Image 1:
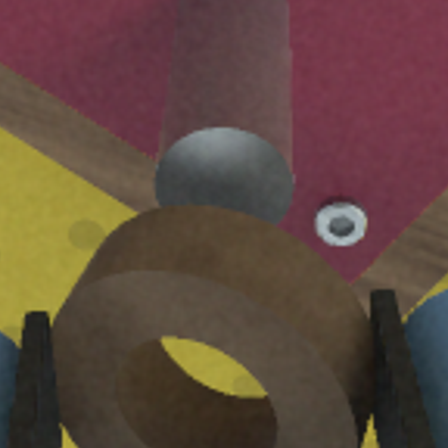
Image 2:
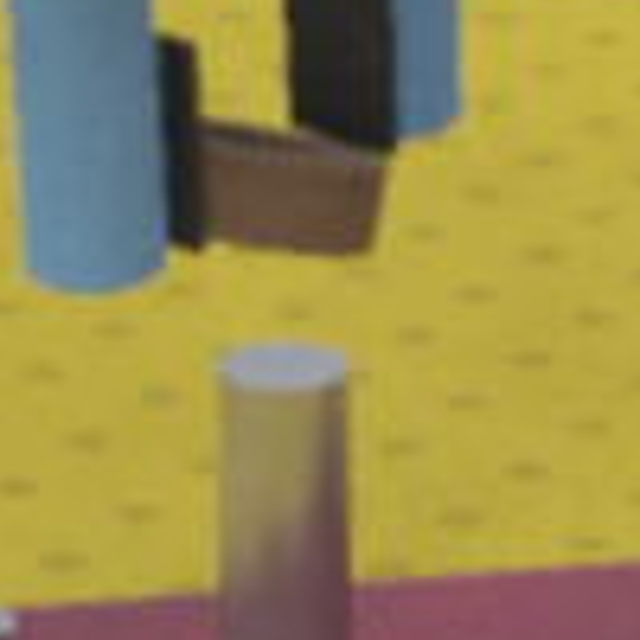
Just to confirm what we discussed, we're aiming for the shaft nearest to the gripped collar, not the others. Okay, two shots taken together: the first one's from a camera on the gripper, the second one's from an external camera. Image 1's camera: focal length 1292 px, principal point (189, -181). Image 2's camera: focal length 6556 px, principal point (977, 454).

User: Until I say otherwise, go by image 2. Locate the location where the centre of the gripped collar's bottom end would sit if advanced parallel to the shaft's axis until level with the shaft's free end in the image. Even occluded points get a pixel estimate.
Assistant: (241, 355)
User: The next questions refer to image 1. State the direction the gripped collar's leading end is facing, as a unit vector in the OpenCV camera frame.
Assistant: [0.33, -0.35, 0.88]
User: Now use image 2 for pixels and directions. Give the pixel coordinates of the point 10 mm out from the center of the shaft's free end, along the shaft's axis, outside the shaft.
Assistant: (282, 228)
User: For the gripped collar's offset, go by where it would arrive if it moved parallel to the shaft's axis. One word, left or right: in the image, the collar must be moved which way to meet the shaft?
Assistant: right
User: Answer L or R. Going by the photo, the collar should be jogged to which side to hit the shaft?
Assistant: R
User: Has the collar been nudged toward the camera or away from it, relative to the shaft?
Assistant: Away from it
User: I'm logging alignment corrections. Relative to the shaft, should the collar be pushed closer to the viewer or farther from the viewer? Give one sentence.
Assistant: It should be pushed closer to the viewer.
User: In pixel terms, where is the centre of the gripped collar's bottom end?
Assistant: (239, 227)
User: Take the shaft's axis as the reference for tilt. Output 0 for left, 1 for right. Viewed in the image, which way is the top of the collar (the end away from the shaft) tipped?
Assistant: 1
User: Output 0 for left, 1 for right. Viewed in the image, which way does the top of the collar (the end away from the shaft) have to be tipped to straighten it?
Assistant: 0
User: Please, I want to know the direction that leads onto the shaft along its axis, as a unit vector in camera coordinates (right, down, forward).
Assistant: [-0.03, 0.93, 0.37]
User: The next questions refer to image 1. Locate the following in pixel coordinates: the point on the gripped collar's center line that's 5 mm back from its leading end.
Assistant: (201, 393)
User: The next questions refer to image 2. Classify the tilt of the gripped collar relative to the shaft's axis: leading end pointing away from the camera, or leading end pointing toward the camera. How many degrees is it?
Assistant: toward, 12 degrees
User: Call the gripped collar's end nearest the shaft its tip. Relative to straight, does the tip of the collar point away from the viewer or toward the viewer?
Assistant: toward
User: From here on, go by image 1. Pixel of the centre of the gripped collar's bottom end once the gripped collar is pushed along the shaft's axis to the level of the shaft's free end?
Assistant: (232, 230)
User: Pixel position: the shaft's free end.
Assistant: (223, 186)
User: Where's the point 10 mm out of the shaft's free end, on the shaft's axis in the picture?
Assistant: (217, 293)
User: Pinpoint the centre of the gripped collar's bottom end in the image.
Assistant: (228, 332)
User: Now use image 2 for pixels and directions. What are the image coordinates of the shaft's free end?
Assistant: (283, 365)
